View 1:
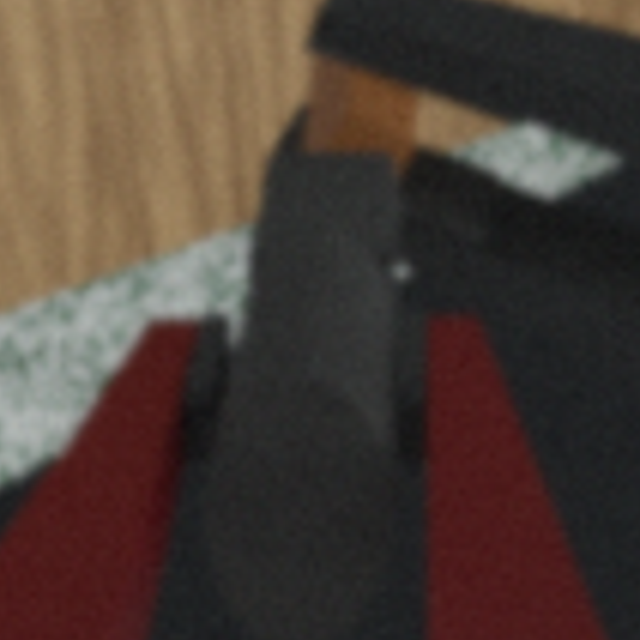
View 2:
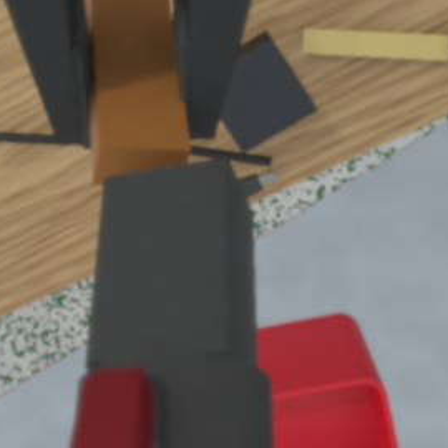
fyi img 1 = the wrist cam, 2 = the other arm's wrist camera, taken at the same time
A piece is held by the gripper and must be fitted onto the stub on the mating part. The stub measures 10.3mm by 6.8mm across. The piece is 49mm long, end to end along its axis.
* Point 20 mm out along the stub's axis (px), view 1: (346, 291)
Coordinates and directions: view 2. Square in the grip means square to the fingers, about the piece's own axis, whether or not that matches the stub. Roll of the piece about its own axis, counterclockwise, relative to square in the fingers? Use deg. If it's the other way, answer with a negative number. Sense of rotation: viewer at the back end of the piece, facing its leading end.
0
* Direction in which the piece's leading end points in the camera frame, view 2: [0.13, -0.71, 0.70]
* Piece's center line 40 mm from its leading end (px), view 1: (307, 446)
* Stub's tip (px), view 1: (356, 174)
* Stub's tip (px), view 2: (140, 168)
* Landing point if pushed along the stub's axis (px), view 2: (175, 170)
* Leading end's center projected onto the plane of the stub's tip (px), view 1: (333, 210)
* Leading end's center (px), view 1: (331, 229)
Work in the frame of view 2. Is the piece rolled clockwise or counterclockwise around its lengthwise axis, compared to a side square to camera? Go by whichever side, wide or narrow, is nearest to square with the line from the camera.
Counterclockwise
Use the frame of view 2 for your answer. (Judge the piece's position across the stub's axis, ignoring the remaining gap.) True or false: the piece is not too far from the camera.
False
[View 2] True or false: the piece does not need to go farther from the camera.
True
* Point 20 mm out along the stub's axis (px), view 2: (154, 321)
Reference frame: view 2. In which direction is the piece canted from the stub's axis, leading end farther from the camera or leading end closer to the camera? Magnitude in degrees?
Closer, 1 degree
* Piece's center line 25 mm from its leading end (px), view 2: (171, 407)
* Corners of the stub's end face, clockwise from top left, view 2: (99, 145), (190, 150), (180, 189), (93, 184)
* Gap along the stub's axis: 3.5 mm
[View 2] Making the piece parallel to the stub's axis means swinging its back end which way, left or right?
Right
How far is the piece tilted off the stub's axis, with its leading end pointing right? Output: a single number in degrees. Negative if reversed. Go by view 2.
7
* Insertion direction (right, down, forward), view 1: [0.01, -0.31, 0.95]
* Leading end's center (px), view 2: (178, 194)
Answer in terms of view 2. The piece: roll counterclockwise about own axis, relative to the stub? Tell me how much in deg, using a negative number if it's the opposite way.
27
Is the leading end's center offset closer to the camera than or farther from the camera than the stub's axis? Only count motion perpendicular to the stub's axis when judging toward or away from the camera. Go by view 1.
Farther
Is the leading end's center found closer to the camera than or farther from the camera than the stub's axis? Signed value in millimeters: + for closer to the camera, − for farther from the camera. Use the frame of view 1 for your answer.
-3.7
